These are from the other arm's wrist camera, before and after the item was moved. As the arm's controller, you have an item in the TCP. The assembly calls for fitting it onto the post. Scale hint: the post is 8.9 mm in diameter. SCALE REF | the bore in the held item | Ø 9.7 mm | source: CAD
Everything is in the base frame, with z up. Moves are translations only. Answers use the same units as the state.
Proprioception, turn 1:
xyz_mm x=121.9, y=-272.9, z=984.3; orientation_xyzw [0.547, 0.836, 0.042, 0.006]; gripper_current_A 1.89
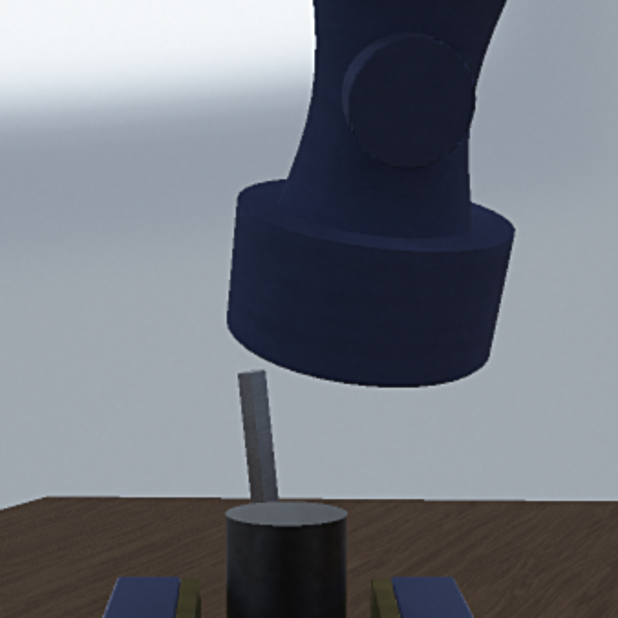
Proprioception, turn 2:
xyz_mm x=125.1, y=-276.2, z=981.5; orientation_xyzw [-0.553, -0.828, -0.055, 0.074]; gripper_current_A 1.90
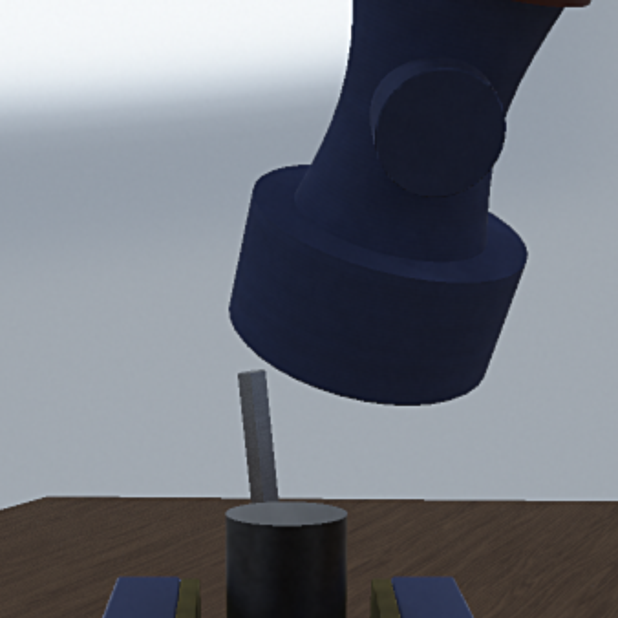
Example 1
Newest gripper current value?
1.90 A

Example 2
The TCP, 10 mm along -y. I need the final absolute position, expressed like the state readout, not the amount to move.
x=125.1, y=-286.2, z=981.5

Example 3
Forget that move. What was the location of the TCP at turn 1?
x=121.9, y=-272.9, z=984.3

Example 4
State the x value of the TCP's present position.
125.1 mm
